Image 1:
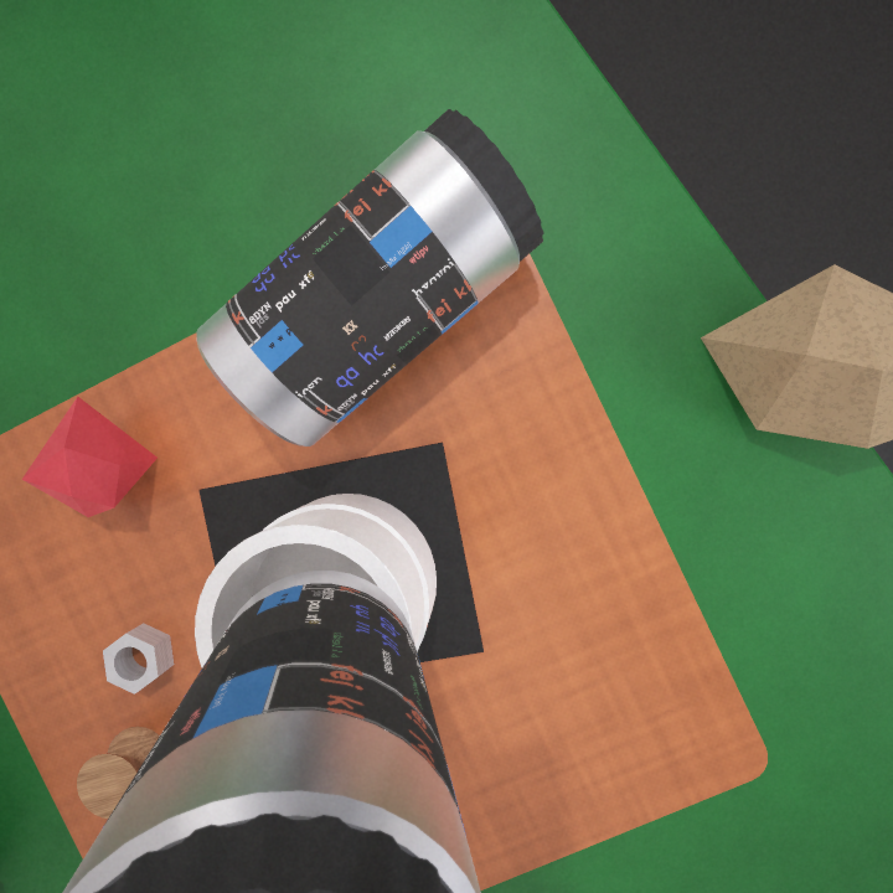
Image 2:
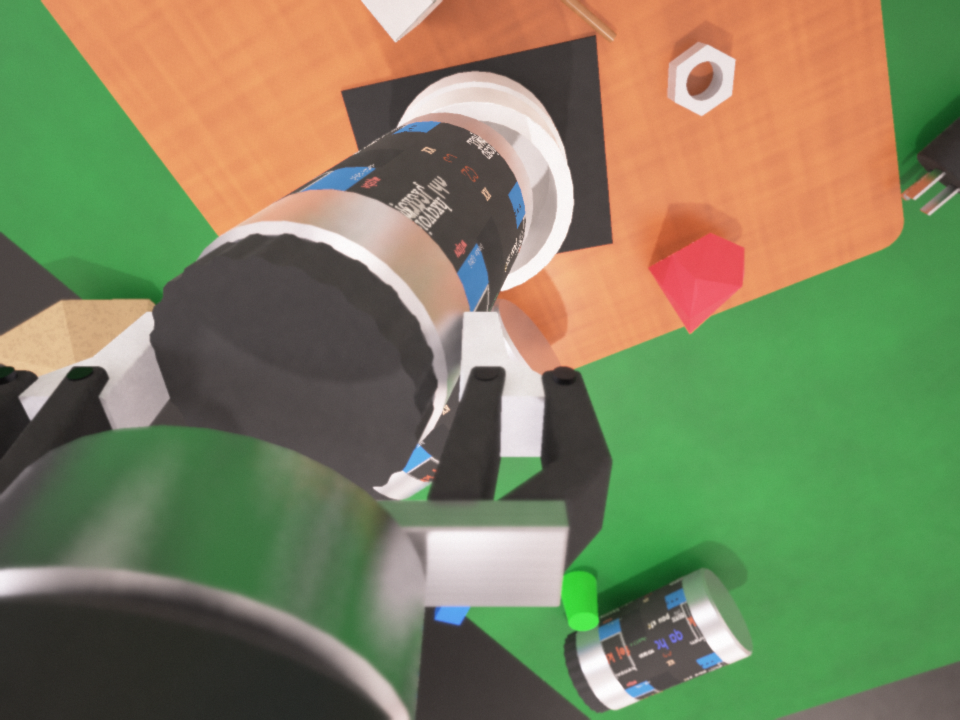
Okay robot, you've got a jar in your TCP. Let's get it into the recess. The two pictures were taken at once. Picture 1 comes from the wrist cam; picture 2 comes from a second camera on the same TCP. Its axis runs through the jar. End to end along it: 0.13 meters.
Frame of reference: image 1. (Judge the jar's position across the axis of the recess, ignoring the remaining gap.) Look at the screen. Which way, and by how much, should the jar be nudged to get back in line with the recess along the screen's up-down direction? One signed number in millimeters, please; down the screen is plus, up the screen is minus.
-5.7 mm
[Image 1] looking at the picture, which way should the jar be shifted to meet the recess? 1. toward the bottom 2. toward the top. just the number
2
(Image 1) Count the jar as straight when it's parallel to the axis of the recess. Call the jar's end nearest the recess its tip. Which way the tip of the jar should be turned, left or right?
It should be turned to the right.
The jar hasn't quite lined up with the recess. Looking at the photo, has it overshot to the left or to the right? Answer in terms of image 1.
It has overshot to the right.
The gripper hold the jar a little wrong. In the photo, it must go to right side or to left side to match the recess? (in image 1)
Left side
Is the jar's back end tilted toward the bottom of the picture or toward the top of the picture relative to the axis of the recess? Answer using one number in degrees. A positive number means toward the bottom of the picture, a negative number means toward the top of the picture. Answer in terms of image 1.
0
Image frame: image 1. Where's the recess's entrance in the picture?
(301, 635)
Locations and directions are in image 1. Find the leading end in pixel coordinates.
(319, 663)
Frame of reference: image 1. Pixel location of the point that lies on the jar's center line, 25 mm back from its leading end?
(314, 699)
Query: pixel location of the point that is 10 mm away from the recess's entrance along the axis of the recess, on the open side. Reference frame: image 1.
(291, 647)
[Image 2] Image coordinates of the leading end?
(451, 200)
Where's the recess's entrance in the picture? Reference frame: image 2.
(475, 206)
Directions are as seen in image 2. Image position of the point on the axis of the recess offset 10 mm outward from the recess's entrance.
(475, 215)
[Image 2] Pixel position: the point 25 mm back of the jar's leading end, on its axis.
(431, 222)
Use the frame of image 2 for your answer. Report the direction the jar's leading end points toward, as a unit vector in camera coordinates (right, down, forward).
[0.24, -0.53, 0.81]
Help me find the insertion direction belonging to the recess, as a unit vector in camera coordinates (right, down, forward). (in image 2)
[0.00, -0.54, 0.84]
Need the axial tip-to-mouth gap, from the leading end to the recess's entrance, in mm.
9.5 mm
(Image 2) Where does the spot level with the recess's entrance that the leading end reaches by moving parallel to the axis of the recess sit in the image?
(451, 193)
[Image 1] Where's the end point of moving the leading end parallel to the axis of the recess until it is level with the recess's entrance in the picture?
(327, 651)
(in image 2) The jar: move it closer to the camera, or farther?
Farther
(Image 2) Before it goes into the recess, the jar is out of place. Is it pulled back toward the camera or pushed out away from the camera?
Pulled back
